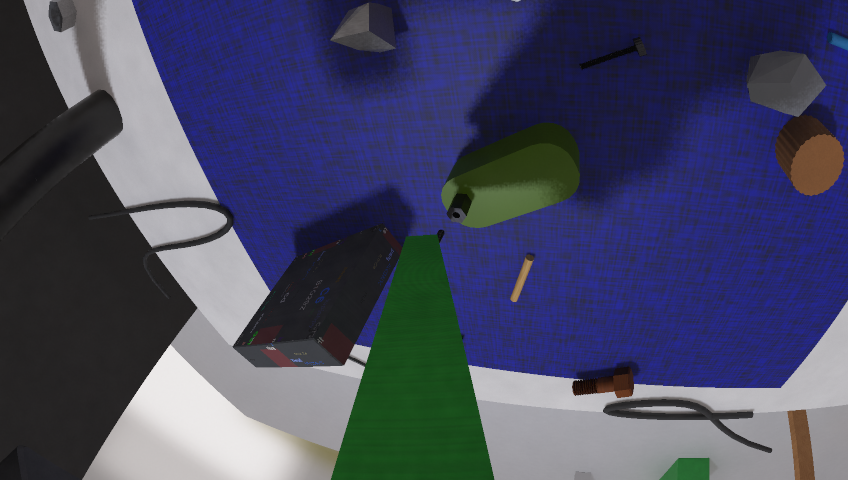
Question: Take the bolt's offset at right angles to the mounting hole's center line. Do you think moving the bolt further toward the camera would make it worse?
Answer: No
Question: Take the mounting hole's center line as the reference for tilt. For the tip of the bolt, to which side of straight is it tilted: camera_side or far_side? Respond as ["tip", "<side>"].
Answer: ["tip", "far_side"]
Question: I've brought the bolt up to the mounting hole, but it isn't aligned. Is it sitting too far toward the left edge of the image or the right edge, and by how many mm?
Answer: The left edge, 3 mm
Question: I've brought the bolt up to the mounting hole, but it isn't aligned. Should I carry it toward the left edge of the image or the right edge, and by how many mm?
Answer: The right edge, 3 mm
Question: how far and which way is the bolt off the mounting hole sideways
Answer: 3 mm left
